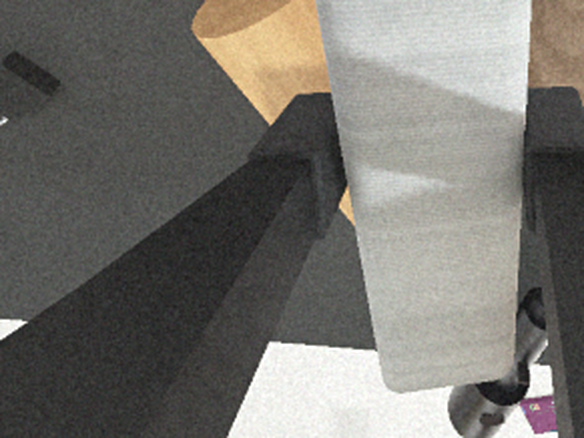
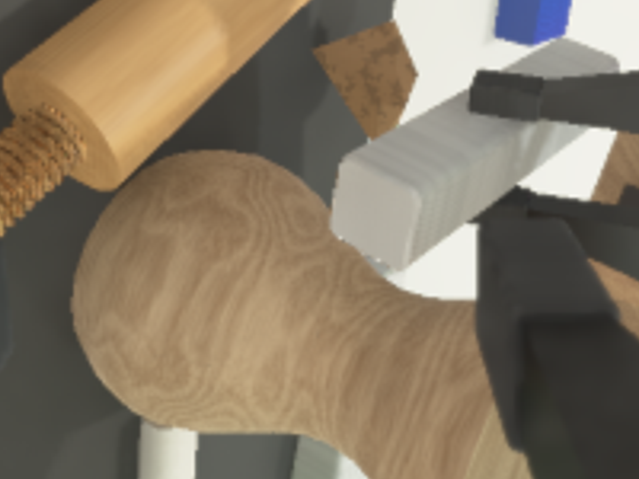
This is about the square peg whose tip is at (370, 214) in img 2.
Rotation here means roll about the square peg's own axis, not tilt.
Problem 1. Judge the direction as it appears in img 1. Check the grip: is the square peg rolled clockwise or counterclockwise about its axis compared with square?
Counterclockwise
